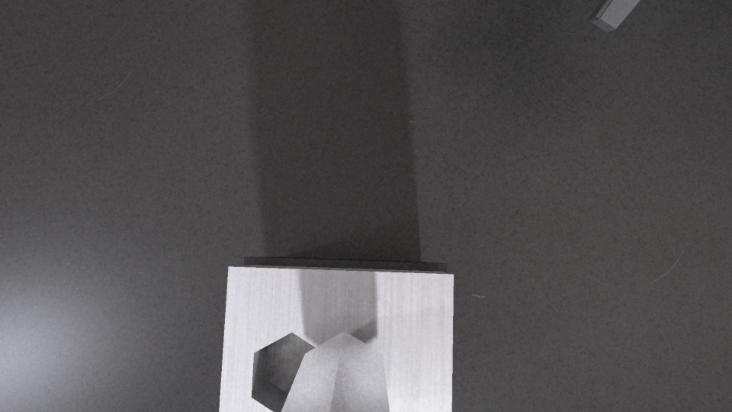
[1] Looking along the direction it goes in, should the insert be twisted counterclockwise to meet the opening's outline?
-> No.

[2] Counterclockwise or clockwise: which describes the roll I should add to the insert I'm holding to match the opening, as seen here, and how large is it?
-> Clockwise, 1.9°.

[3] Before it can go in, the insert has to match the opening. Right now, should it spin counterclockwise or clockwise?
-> clockwise

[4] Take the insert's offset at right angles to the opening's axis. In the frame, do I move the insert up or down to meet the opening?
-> down

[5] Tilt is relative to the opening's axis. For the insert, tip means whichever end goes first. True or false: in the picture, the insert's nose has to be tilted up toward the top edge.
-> False

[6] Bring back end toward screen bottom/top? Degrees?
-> Toward screen top, 6.2°

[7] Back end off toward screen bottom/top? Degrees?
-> Toward screen bottom, 6.2°

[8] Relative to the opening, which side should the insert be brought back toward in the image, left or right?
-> Left
